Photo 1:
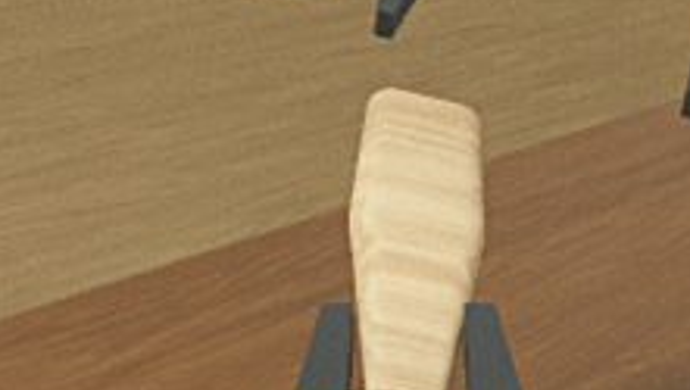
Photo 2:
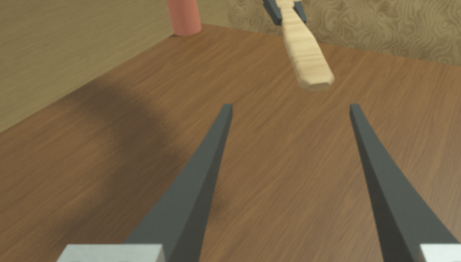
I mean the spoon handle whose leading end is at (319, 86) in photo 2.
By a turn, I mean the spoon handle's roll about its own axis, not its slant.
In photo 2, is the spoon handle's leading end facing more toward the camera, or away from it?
Toward
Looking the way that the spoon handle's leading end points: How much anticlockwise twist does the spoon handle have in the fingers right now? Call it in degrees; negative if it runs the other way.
-14
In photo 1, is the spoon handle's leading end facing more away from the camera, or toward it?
Away
